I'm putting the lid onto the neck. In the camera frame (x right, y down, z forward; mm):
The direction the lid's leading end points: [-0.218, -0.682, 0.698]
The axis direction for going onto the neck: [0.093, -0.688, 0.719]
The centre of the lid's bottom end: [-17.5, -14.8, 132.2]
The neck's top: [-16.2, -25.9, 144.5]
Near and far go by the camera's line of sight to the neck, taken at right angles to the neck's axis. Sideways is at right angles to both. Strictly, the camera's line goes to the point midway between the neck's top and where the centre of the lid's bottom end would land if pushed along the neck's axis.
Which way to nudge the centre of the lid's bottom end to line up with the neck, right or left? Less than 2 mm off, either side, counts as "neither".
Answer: neither

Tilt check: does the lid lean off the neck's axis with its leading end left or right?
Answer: left

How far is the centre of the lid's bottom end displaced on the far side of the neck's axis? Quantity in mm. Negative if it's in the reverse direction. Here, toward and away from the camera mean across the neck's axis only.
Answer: -1
